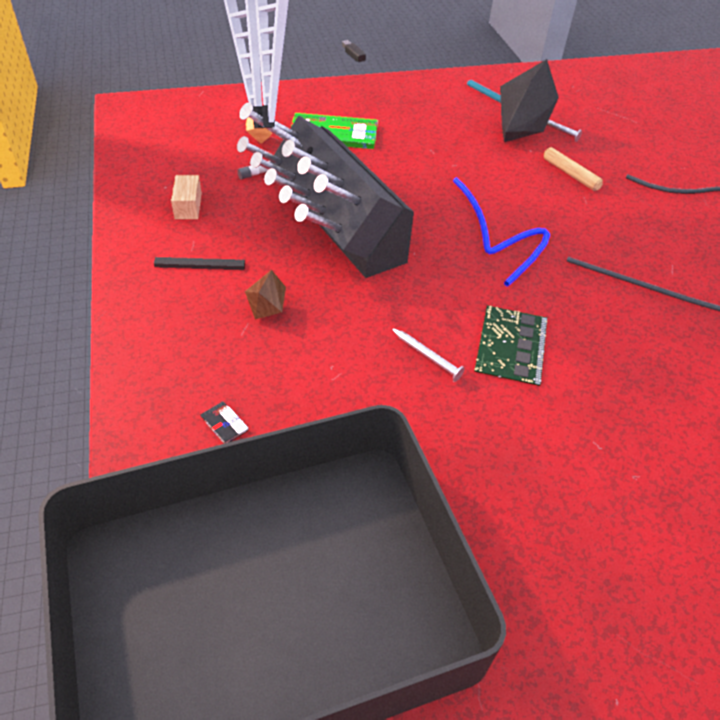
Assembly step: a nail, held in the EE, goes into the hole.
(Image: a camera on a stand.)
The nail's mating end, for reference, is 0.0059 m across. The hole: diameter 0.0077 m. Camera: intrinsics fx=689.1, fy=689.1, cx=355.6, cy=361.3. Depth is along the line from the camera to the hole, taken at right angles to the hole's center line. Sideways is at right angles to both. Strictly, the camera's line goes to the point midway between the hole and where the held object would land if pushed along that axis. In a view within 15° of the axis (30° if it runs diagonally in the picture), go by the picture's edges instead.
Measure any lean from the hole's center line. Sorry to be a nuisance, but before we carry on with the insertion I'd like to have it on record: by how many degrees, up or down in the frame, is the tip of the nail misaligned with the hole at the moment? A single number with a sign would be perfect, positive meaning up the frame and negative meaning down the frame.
-4°
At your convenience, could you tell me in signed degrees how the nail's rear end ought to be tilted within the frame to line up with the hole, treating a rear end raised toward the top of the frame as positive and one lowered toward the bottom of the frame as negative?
-4°
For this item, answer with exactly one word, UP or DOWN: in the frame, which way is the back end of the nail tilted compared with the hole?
UP
